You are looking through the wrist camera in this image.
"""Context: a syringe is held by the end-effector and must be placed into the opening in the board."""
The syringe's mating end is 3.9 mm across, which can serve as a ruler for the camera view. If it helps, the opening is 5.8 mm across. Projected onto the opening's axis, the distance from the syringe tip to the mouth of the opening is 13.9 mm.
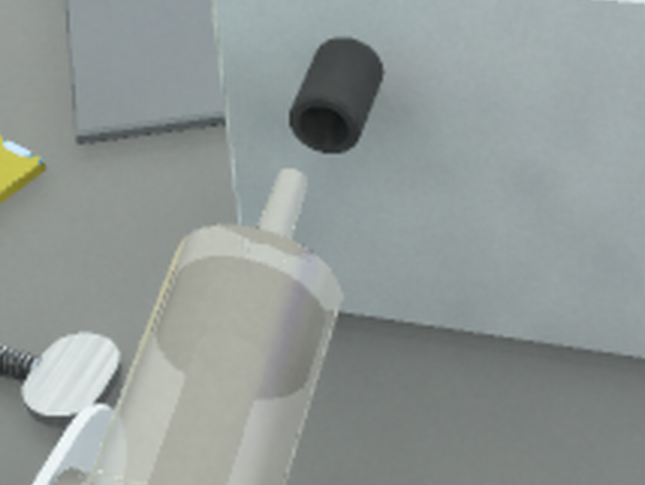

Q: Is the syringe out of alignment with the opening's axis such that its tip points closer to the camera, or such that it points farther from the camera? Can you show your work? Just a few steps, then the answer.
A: If it were straight, the syringe would be seen about 44° from end-on
It's seen about 53° from end-on
Its tail end leans 53 - 44 = 9° farther from the camera, so its tip points closer to the camera
Answer: closer
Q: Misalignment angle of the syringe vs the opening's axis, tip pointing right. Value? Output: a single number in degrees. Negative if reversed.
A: -3
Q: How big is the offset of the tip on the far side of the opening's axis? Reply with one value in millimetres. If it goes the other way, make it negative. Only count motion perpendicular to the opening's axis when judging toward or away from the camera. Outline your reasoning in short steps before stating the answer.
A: Tip at (293,178), opening at (323,127)
Gap along the axis ≈ 13.9 mm
Pushed straight in, it lands at (327,97)
Its miss has a component of 28.6 px closer to the camera
Scale that way ≈ 6.78 px/mm
Offset = 28.6 / 6.78 = 4.2 mm
Answer: -4.2
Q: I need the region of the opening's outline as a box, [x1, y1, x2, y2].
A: [299, 106, 348, 147]
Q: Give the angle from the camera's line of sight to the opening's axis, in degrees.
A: 42
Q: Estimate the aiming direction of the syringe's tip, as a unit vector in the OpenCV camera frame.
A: [0.22, -0.79, 0.56]
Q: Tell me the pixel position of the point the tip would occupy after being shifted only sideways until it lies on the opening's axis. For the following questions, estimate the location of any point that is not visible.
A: (289,208)
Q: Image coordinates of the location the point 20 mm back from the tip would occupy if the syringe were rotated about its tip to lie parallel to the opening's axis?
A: (236,312)
